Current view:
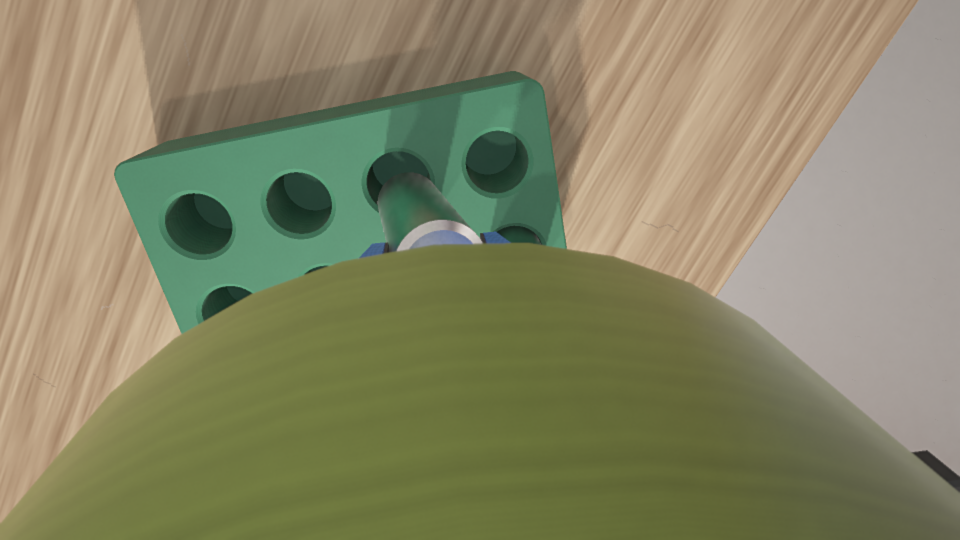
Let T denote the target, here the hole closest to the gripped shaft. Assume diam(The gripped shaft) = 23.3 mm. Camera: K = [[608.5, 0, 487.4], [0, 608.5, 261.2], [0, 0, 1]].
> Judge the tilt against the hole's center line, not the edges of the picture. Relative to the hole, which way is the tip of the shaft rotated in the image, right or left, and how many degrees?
Left, 6.5 degrees
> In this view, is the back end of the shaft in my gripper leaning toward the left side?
No
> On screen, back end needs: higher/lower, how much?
Lower, 5.0°
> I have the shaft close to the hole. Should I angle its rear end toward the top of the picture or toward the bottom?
Bottom
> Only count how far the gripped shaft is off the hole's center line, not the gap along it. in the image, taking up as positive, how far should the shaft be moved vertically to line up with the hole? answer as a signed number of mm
+6.8 mm
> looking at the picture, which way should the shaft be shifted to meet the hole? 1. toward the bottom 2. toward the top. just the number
2
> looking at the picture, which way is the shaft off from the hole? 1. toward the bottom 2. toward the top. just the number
1
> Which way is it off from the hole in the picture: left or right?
Right
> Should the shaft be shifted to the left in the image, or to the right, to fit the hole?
It should be shifted to the left.
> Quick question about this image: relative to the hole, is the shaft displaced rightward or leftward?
It's displaced rightward.
